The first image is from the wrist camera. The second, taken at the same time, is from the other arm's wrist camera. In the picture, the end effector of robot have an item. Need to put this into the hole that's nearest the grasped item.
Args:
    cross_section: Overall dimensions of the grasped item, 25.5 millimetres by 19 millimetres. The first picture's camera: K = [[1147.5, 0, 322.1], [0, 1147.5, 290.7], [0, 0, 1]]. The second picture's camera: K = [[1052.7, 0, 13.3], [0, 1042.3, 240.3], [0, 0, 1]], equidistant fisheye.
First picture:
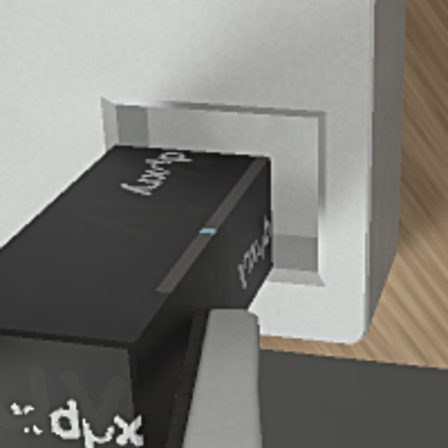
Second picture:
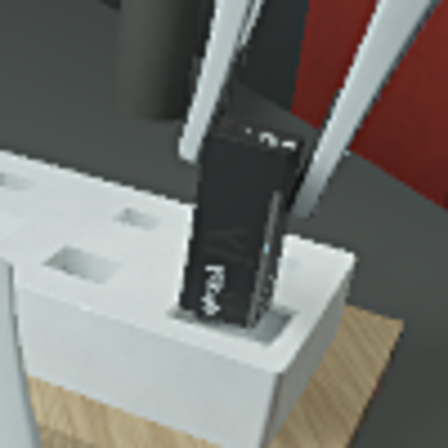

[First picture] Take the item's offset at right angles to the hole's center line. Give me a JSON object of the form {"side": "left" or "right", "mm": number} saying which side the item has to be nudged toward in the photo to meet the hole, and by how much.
{"side": "right", "mm": 3}
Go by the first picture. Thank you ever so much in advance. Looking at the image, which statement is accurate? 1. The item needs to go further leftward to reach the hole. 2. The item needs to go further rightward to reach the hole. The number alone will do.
2
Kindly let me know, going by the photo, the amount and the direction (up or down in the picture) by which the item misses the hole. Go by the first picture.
Down, 2 mm
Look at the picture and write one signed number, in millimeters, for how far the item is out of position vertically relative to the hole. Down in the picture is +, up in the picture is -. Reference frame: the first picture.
+2 mm
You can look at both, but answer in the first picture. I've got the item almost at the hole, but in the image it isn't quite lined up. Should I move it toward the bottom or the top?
top
